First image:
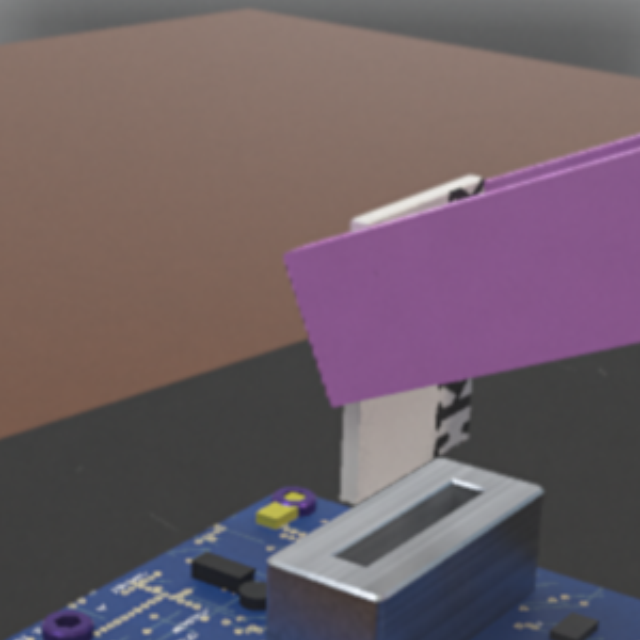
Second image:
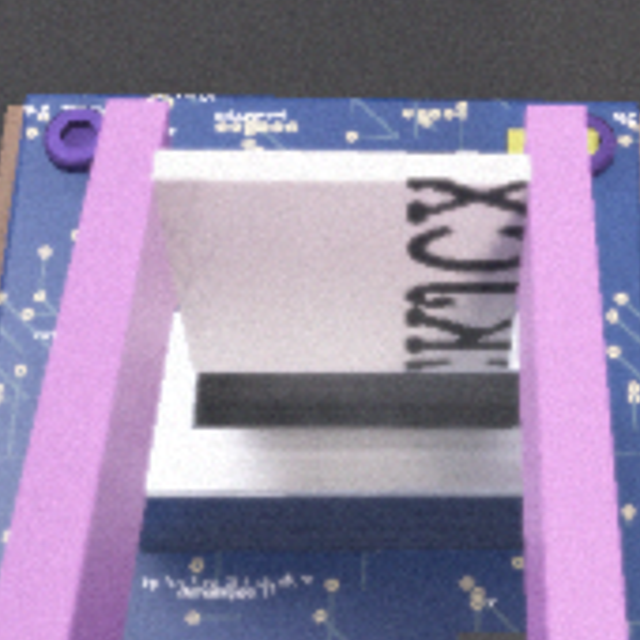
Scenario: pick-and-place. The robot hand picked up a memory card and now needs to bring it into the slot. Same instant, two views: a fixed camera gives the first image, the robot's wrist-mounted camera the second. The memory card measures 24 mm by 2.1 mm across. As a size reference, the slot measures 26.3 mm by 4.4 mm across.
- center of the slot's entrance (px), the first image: (411, 521)
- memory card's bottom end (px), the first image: (406, 468)
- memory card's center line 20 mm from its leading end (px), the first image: (415, 303)
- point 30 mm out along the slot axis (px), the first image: (425, 273)
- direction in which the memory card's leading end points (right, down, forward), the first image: [-0.01, 0.93, 0.36]
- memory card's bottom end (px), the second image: (352, 359)
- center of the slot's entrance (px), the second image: (364, 398)
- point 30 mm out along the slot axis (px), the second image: (359, 232)
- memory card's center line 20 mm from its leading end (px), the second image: (347, 245)
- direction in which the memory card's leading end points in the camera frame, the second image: [-0.11, 0.56, 0.82]
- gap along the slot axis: 6.8 mm
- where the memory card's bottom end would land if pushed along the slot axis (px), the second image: (353, 392)
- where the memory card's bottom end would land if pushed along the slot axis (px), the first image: (403, 522)
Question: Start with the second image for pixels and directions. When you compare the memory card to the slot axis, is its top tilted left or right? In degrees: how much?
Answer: 0 deg
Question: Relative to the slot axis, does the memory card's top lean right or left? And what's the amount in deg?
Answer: 0 deg
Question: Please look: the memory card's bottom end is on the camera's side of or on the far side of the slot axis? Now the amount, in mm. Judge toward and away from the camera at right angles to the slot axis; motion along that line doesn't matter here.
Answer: far side, 0.6 mm
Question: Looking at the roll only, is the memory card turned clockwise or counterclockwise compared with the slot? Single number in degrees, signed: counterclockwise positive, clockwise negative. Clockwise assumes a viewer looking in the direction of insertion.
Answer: 0
